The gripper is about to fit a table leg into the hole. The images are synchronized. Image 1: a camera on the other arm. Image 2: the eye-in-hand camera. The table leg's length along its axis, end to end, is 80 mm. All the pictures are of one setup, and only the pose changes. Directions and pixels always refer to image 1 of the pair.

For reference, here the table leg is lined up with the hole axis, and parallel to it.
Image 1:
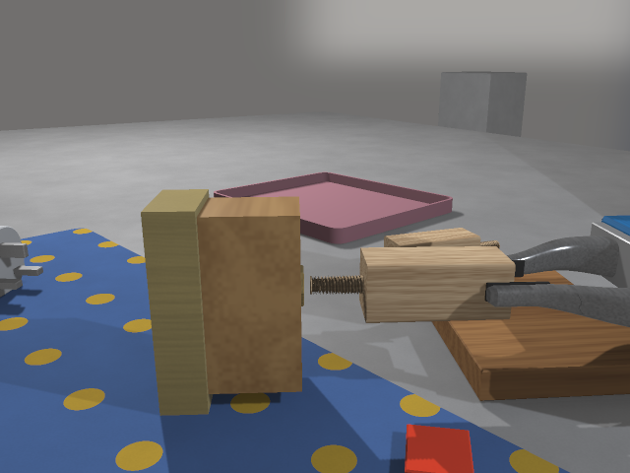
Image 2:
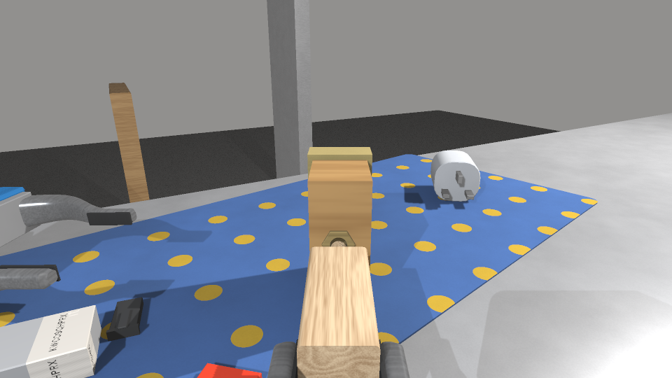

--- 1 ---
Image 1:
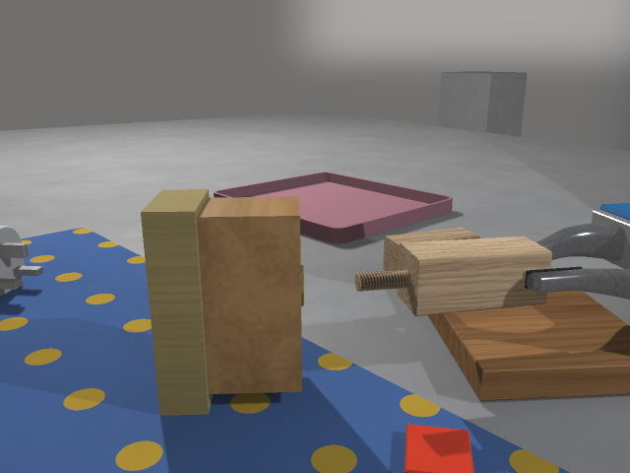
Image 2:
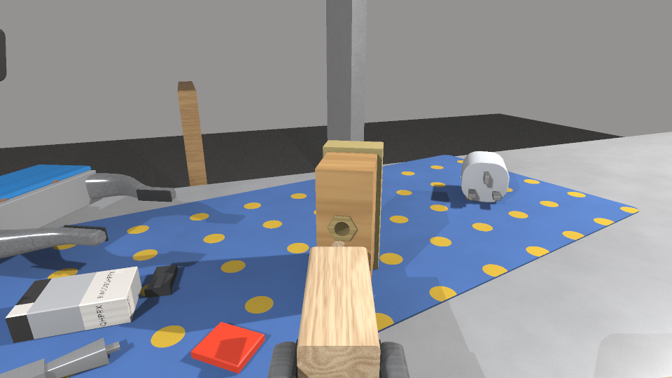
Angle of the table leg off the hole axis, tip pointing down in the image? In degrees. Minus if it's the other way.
3

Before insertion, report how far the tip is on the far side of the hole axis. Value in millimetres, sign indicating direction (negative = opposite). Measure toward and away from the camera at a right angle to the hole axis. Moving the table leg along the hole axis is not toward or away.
1

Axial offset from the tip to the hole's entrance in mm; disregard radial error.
22 mm

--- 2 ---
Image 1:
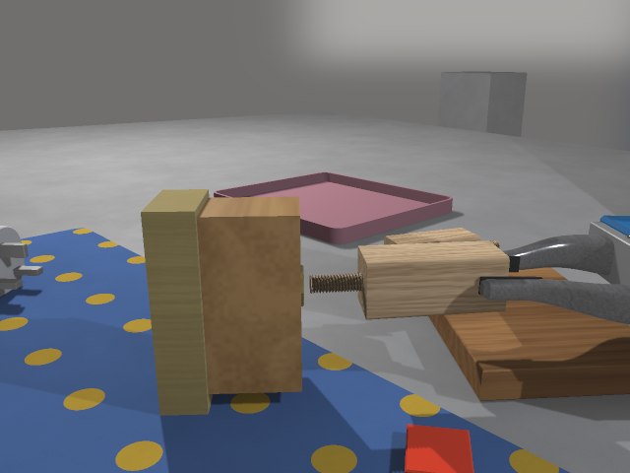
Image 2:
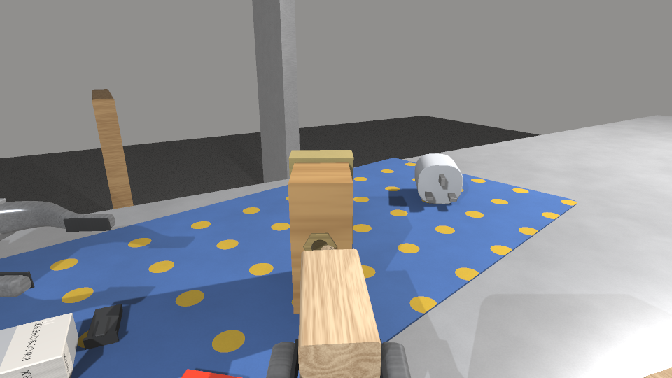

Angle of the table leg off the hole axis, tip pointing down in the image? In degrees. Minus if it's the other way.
2

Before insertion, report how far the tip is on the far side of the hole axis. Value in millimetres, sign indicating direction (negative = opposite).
4

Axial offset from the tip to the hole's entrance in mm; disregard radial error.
3 mm

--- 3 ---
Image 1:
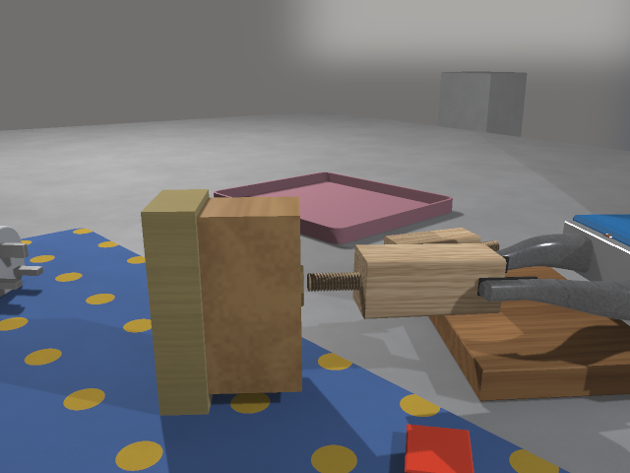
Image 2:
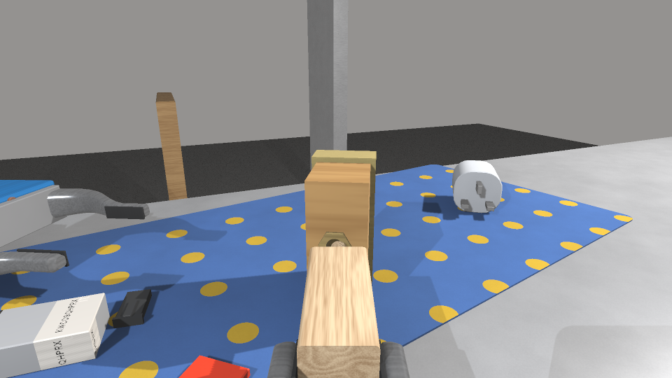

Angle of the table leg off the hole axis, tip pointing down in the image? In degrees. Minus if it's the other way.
1

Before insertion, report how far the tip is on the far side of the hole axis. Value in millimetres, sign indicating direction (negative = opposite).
2

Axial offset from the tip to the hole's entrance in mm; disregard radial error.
2 mm
